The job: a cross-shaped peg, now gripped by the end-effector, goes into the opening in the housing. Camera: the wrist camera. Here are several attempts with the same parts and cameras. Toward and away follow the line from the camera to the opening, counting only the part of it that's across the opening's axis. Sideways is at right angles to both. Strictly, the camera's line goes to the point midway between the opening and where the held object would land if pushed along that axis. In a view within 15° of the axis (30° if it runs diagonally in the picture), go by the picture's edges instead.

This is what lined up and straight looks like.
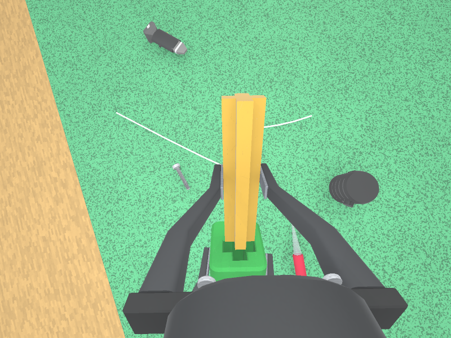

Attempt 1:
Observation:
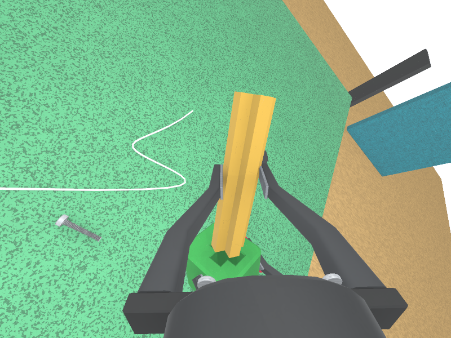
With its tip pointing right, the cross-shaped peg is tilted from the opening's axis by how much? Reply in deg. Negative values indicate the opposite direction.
-9.3

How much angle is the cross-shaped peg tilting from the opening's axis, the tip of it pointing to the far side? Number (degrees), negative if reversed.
-9.6

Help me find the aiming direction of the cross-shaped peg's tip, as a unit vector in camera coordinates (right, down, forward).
[-0.15, 0.93, 0.34]

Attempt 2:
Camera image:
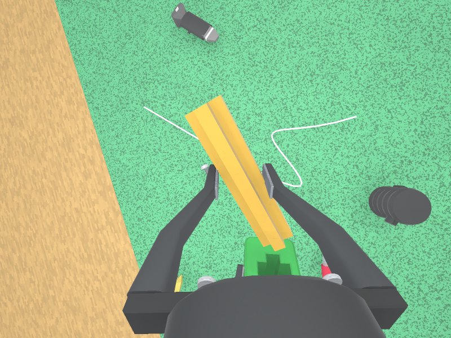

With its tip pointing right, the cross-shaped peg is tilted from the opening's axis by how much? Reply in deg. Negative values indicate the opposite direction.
30.8

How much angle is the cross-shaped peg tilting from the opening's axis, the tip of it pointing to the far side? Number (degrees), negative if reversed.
-2.7

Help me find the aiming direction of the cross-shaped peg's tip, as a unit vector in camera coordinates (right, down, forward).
[0.48, 0.82, 0.32]
